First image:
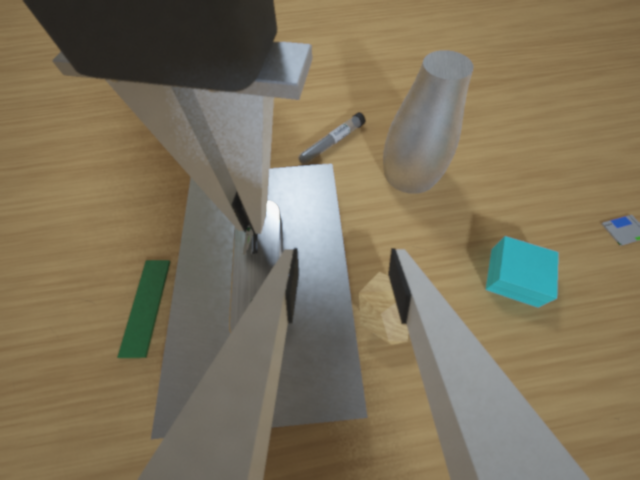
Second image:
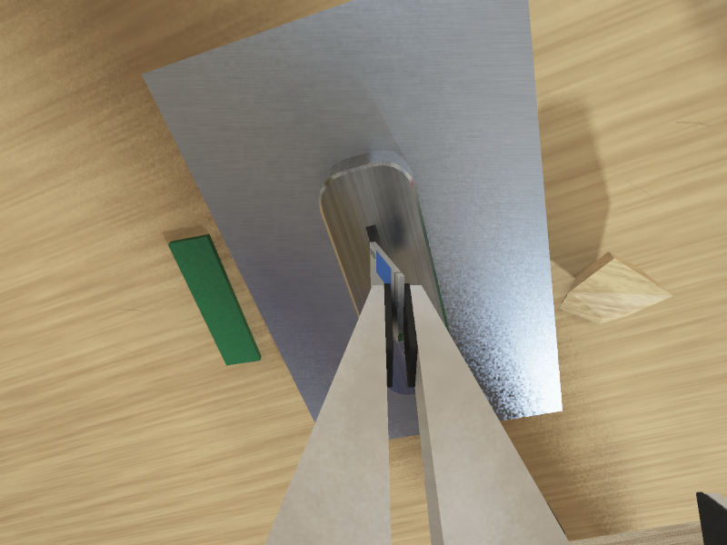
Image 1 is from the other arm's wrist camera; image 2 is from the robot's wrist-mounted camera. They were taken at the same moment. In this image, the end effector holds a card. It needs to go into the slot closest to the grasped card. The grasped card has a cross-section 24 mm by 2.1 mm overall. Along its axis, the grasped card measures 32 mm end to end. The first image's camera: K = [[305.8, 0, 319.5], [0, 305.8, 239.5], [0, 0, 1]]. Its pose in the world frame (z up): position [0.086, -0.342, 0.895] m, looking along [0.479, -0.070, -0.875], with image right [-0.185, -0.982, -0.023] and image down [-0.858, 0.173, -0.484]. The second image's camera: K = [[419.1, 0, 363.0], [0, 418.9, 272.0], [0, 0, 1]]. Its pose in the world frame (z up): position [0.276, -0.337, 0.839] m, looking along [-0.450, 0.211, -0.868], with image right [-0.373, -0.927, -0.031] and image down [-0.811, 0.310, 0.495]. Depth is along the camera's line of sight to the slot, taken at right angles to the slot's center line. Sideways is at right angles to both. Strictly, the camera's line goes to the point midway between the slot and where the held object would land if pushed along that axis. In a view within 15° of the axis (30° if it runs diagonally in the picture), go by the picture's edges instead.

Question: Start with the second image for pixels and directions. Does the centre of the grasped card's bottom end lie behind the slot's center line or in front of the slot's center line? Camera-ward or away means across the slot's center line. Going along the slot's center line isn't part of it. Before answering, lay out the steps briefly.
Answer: The second image: leading end at (372, 271), slot at (379, 256)
The first image: leading end at (248, 241), slot at (255, 238)
Let g be the gap along the axis, d the offset away from the second image's camera, and s the offset to the right in the second image
s ≈ -2.5 mm
In the second image it looks 5.7 mm out along the axis: 0.46 g + 0.89 d + 0.01 s = 5.7
In the first image it looks -0.3 mm out along the axis: 0.53 g - 0.68 d - 0.5 s = -0.3
Solving: g = 3.2 mm, d = 4.8 mm
Answer: Behind

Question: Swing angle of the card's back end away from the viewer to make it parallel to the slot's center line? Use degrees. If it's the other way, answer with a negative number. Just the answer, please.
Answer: 5

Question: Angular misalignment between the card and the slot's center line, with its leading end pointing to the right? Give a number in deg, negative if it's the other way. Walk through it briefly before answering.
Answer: Leading end at (372, 271)
30 mm back along its center line: (399, 308)
If it were straight, that would be at (371, 316)
The difference has a component of 27.1 px to the right
At about 3.11 px/mm, that's 27.1 / 3.11 = 8.7 mm
Its back end leans asin(8.7 / 30) = 17° that way, so its leading end points to the left
Answer: -17

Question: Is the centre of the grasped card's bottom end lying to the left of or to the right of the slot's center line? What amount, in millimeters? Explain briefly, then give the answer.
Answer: Leading end at (372, 271), slot at (379, 256)
Gap along the axis ≈ 3.2 mm
Pushed straight in, it lands at (373, 267)
Its miss has a component of 6.5 px to the left
Scale that way ≈ 2.58 px/mm
Offset = 6.5 / 2.58 = 2.5 mm
Answer: 2.5 mm left

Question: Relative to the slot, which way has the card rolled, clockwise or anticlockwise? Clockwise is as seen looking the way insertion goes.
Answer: Clockwise

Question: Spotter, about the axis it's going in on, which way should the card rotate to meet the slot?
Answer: Counterclockwise
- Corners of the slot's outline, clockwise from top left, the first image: (252, 223), (257, 223), (257, 253), (252, 253)
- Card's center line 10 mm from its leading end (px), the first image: (250, 234)
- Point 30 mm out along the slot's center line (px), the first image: (245, 216)
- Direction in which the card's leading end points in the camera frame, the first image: [-0.28, 0.49, 0.82]
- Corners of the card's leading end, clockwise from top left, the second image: (369, 242), (375, 241), (375, 298), (370, 299)
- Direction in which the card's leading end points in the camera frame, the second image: [-0.26, -0.40, 0.88]
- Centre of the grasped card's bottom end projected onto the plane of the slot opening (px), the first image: (249, 243)

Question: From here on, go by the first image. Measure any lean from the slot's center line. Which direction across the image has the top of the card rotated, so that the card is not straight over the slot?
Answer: Right

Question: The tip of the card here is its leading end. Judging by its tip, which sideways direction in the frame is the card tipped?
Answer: Left
